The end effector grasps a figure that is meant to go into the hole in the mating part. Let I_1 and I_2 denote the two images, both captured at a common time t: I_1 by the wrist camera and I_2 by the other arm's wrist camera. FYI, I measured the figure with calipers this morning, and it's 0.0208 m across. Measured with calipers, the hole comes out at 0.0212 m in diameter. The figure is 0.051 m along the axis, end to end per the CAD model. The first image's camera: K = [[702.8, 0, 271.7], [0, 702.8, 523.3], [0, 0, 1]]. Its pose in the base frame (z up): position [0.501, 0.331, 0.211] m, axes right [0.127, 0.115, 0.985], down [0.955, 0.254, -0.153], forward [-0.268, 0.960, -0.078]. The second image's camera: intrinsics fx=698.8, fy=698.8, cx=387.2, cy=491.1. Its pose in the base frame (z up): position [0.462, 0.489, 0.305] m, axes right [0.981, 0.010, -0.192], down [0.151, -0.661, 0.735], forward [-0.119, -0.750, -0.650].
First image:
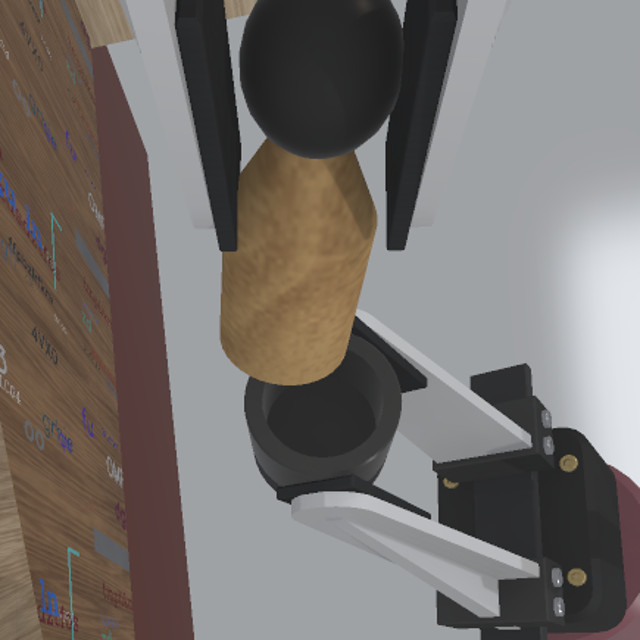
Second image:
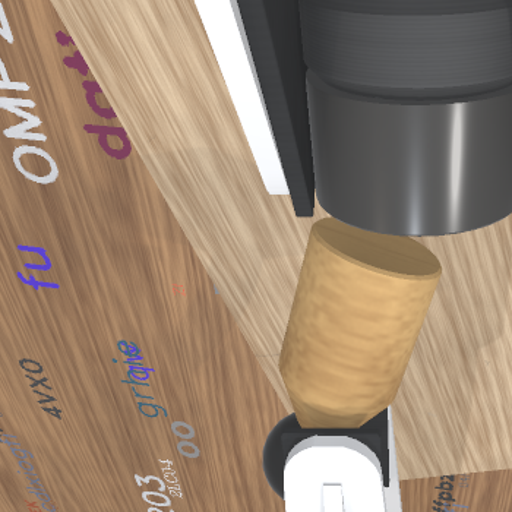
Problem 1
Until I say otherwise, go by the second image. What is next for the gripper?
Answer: Swing the figure's tail end 19° right and 7° farther from the camera, pivoting on its leading end. Move the figure 5.9 mm right and 6.9 mm closer to the camera. Then push it straight in.
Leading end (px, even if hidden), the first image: (283, 339)
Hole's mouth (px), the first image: (322, 399)
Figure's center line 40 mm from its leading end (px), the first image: (319, 81)
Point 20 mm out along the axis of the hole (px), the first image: (325, 346)
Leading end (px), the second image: (378, 244)
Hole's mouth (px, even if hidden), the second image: (420, 192)
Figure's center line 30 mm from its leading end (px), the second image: (328, 407)
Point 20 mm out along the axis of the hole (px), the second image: (418, 323)
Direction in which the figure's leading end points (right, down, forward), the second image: [0.30, -0.75, -0.58]
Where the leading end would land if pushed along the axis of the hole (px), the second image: (376, 173)
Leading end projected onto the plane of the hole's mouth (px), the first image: (285, 367)
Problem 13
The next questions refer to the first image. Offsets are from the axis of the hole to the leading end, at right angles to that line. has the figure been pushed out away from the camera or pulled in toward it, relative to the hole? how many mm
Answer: pushed out away from the camera, 6.3 mm
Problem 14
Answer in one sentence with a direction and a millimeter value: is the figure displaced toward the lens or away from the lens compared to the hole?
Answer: It is displaced 6.3 mm away from the lens.
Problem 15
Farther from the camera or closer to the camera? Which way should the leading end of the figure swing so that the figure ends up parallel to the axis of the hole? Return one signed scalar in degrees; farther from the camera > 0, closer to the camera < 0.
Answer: +19
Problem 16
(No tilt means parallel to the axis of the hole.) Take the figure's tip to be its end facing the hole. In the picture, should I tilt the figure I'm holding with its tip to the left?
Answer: No
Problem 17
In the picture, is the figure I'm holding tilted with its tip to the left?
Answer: Yes
